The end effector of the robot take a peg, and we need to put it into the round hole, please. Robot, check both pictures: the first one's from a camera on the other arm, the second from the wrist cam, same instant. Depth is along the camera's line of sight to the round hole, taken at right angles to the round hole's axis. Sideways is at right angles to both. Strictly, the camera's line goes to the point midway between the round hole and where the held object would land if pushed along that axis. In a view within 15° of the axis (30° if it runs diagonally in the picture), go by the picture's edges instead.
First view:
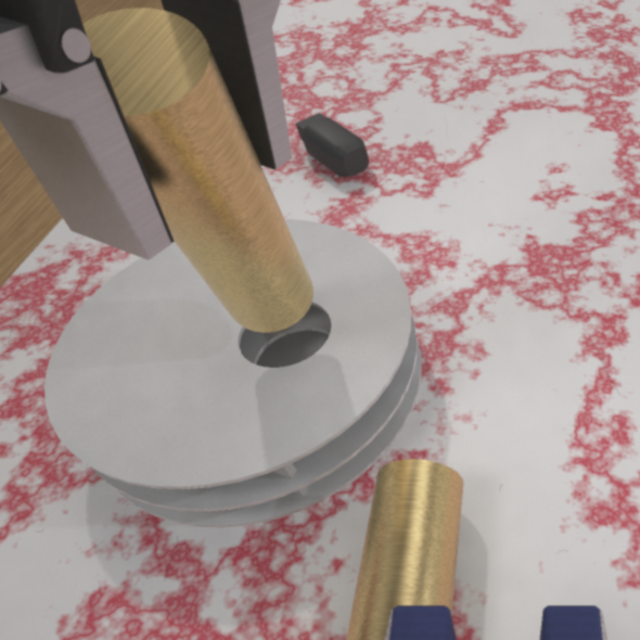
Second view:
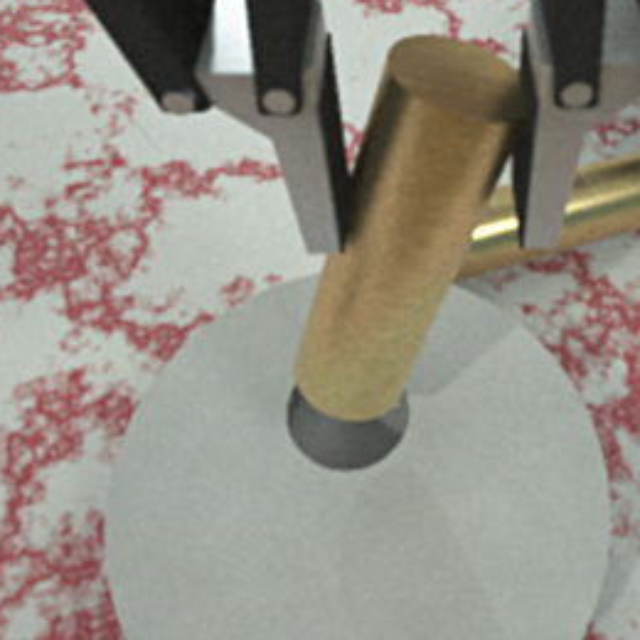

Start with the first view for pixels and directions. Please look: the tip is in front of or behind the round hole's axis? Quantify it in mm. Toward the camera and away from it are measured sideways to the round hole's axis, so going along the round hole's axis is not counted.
In front, 1.2 mm
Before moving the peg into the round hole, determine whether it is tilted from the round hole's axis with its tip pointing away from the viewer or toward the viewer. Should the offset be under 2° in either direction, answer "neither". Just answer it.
Away
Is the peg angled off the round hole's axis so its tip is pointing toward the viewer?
No
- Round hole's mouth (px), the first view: (285, 331)
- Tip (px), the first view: (270, 294)
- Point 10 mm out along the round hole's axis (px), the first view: (275, 311)
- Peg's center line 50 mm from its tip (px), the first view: (207, 187)
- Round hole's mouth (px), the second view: (348, 410)
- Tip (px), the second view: (349, 372)
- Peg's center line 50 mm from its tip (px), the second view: (406, 221)
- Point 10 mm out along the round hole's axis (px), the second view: (348, 393)
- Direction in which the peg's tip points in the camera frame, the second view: [-0.30, 0.74, 0.60]
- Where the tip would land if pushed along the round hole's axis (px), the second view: (349, 404)
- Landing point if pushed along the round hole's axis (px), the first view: (288, 333)
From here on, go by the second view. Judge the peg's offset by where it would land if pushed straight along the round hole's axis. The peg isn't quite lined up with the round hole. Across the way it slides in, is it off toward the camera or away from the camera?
away
